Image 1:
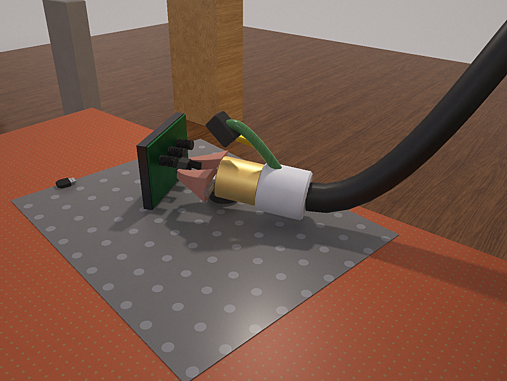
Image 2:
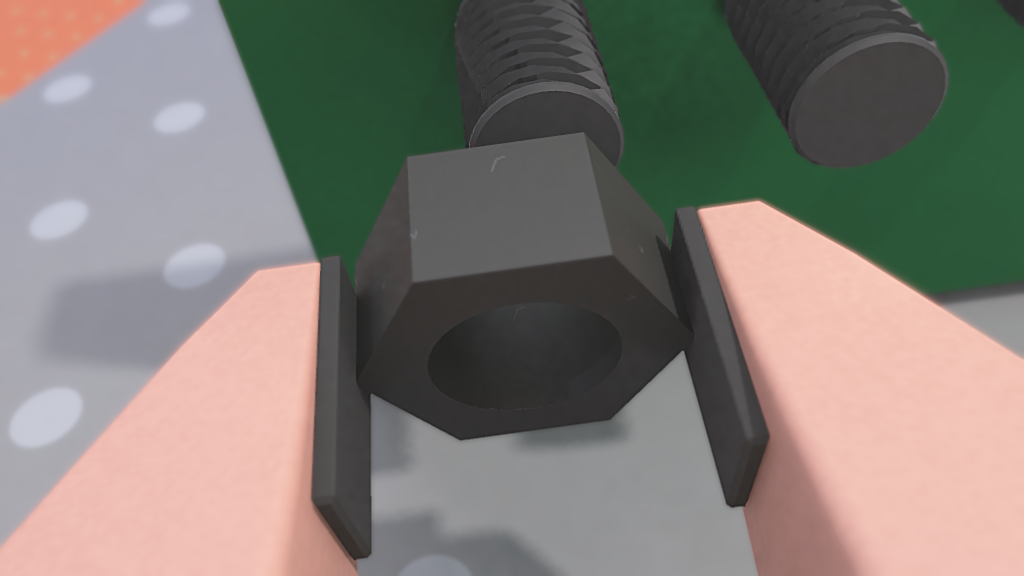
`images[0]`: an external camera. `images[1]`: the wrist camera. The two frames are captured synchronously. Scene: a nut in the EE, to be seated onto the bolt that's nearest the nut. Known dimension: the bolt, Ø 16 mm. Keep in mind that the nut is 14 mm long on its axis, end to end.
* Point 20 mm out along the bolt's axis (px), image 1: (189, 164)
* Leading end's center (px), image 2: (508, 241)
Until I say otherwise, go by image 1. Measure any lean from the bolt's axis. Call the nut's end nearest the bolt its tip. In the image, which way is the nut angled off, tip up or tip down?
Tip up
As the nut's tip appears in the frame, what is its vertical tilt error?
Tip tilted up
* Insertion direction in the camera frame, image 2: [-0.10, -0.72, 0.68]
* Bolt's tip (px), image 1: (176, 162)
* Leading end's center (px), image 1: (179, 167)
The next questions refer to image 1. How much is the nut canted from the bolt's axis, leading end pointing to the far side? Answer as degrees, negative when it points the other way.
-2.5
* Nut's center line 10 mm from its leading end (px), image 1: (186, 168)
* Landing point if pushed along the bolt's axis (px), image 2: (501, 192)
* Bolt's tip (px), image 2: (547, 154)
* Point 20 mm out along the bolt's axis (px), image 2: (579, 305)
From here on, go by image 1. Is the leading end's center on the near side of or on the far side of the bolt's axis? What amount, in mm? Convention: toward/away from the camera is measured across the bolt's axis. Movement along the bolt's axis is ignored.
2 mm to the near side
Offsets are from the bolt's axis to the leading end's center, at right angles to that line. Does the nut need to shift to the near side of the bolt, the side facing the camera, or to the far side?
far
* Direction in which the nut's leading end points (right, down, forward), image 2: [-0.11, -0.79, 0.61]
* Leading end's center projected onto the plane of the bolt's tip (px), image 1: (175, 166)
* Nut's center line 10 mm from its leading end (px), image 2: (520, 326)
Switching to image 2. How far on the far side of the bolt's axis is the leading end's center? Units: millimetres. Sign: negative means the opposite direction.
4
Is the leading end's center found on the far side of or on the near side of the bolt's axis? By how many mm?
4 mm to the far side
